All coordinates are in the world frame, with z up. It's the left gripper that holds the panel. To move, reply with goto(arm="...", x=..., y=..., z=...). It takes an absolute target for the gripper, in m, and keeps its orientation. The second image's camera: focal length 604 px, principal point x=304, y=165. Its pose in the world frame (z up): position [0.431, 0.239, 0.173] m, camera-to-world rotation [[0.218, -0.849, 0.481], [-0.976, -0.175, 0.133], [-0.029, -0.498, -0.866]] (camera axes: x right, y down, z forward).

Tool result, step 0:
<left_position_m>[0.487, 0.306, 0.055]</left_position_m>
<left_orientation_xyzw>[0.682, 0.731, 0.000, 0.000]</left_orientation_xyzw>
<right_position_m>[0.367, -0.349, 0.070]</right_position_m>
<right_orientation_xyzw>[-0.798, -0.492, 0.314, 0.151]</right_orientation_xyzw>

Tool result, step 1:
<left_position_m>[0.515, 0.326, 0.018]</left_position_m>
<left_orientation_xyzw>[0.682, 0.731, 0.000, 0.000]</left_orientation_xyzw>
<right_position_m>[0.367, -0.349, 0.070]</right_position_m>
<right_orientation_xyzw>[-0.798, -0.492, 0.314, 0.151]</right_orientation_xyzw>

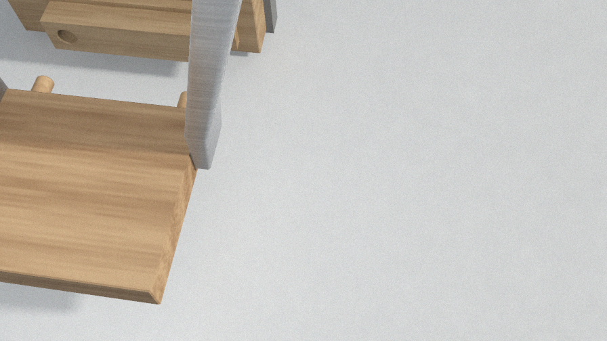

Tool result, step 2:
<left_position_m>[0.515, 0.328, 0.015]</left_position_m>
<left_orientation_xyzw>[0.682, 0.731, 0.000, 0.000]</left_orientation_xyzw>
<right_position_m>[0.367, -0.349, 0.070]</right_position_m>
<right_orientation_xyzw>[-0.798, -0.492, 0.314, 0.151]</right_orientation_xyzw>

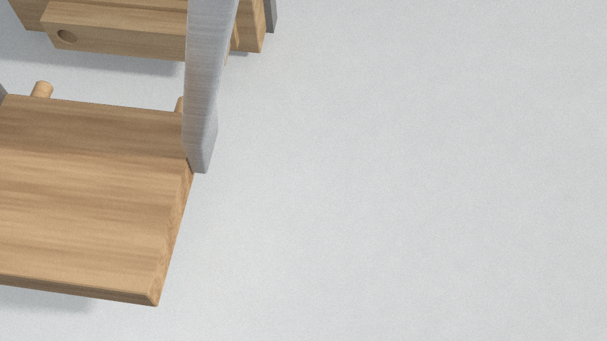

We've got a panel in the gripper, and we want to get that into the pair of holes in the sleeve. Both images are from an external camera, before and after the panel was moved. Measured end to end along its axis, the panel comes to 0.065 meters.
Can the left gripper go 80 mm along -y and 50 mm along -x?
goto(arm="left", x=0.465, y=0.248, z=0.015)

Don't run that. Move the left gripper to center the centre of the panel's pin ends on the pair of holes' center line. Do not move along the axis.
goto(arm="left", x=0.515, y=0.328, z=0.015)

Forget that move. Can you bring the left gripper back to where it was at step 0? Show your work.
Now at [0.515, 0.328, 0.015]
Move by [-0.028, -0.022, 0.040]
x: 0.515 - 0.028 = 0.487
y: 0.328 - 0.022 = 0.306
z: 0.015 + 0.040 = 0.055
Answer: goto(arm="left", x=0.487, y=0.306, z=0.055)
